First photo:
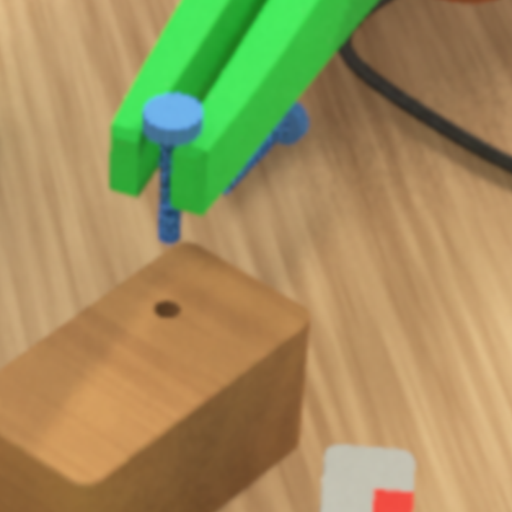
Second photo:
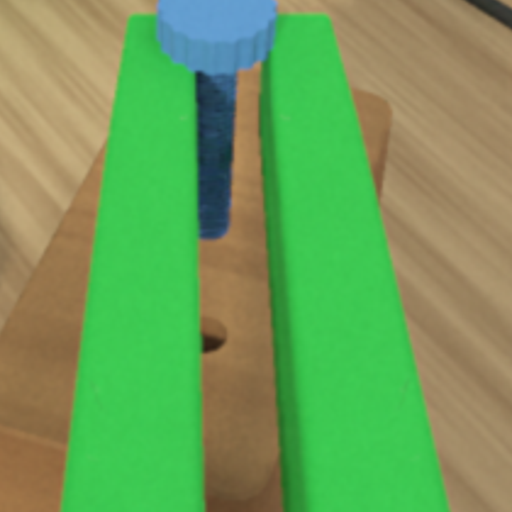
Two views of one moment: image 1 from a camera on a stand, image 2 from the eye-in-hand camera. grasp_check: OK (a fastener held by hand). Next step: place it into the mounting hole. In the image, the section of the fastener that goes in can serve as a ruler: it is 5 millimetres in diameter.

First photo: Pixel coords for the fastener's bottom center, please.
[169, 237]
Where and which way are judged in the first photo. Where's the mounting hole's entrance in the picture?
[167, 309]
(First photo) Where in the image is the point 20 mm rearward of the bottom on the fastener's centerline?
[171, 160]
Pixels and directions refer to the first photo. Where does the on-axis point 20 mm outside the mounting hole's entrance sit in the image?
[169, 237]
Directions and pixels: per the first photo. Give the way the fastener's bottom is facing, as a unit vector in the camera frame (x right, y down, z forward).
[0.03, 0.72, 0.69]
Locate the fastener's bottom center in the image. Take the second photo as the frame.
[208, 226]
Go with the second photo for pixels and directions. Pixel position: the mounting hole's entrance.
[204, 334]
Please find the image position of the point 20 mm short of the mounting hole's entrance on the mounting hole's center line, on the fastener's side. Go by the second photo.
[207, 223]
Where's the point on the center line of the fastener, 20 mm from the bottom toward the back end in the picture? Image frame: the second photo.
[213, 96]
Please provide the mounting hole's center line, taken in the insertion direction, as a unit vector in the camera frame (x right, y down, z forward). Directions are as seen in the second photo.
[0.00, 0.76, 0.66]
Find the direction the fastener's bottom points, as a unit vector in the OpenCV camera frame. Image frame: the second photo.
[-0.01, 0.75, 0.66]
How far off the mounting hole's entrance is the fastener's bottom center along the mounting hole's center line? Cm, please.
1.98 cm
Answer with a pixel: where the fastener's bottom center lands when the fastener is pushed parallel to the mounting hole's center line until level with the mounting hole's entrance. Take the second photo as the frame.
[205, 335]
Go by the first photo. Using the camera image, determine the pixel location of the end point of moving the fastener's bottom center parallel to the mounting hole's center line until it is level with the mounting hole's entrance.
[166, 308]
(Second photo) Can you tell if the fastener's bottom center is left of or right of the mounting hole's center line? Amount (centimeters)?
Right, 0.02 cm
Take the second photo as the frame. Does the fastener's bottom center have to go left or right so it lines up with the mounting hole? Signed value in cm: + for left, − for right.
0.02
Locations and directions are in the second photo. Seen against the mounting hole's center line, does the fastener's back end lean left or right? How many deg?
Right, 1°
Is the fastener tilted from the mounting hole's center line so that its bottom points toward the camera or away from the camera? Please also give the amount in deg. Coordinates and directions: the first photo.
Toward, 1°
